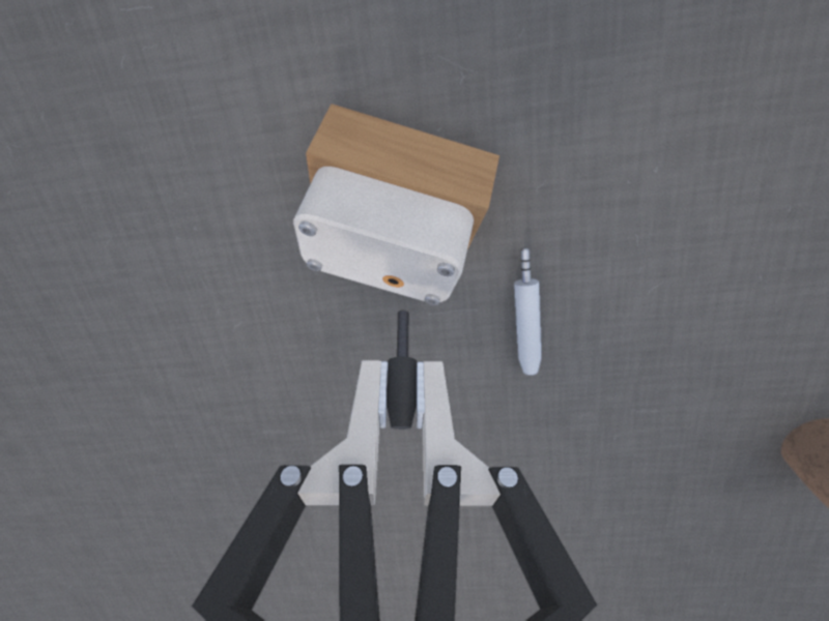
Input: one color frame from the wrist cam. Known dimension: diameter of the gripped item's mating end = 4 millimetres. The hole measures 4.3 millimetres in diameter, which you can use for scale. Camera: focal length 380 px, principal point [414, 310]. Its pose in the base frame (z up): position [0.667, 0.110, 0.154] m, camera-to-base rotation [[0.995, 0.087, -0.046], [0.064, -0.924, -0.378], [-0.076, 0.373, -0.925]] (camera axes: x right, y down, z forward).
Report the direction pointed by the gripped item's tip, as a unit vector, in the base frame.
[-0.09, 0.67, -0.74]
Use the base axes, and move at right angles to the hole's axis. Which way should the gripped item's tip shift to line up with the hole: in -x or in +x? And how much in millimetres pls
-x, 6.6 mm
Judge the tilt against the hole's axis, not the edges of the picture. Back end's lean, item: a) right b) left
a
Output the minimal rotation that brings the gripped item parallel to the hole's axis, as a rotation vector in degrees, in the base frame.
[0, -10, -9]
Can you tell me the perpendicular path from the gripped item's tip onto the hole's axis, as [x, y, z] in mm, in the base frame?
[-6.6, 0.0, -1.3]
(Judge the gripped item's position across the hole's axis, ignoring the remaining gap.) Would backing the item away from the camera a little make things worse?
No
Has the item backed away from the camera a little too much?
No
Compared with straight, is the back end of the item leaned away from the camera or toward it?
Toward the camera
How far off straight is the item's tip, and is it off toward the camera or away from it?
2.5°, away from the camera
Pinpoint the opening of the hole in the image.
[393, 281]
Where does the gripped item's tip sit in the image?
[403, 311]
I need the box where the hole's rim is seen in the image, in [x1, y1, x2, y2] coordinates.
[387, 278, 399, 284]
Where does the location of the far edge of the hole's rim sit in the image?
[392, 284]
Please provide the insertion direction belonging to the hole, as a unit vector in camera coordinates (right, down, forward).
[0.24, -0.88, 0.42]
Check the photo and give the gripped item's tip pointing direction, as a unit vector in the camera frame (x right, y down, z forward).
[0.01, -0.90, 0.43]
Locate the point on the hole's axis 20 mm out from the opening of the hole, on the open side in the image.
[377, 331]
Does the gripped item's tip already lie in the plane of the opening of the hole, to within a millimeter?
No
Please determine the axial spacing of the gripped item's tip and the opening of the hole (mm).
11.1 mm
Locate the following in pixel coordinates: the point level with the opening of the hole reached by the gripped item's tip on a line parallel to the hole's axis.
[411, 284]
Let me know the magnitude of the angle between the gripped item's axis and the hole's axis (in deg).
13.6 deg
